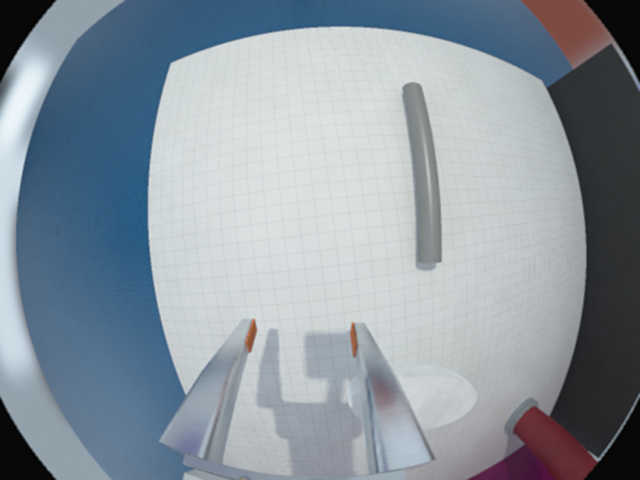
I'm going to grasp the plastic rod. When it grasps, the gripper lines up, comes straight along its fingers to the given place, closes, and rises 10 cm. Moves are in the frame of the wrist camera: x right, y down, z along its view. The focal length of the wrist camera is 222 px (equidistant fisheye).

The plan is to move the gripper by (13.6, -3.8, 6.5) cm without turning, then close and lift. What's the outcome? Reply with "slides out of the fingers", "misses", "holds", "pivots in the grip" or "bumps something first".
holds

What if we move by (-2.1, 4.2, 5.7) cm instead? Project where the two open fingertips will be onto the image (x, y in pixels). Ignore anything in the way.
(254, 340) and (320, 344)

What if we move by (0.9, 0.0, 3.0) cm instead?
(277, 311) and (356, 313)

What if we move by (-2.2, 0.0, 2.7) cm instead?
(240, 310) and (318, 314)

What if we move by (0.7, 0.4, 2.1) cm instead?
(272, 319) and (355, 321)
